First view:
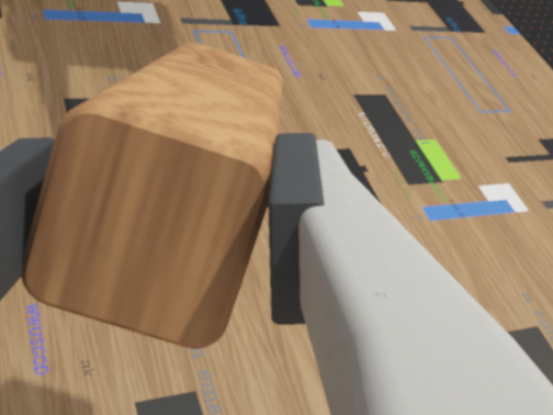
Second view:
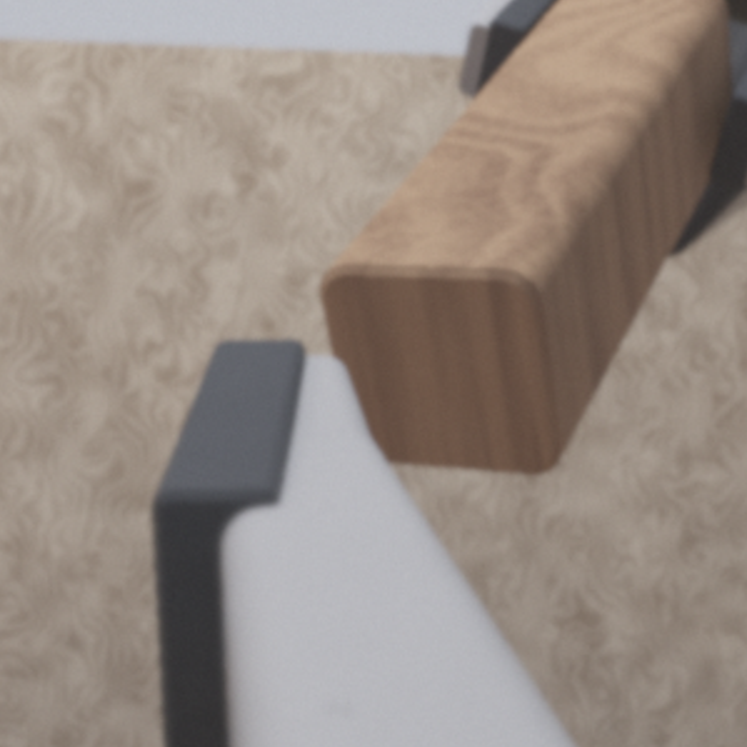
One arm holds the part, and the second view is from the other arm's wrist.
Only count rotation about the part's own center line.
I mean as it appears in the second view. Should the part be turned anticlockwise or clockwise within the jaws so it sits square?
Clockwise

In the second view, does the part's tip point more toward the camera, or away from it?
Toward

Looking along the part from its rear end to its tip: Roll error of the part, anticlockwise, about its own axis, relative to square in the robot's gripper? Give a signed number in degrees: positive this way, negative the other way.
-19

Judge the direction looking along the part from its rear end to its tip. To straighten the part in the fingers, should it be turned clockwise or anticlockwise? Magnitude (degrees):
Anticlockwise, 19°
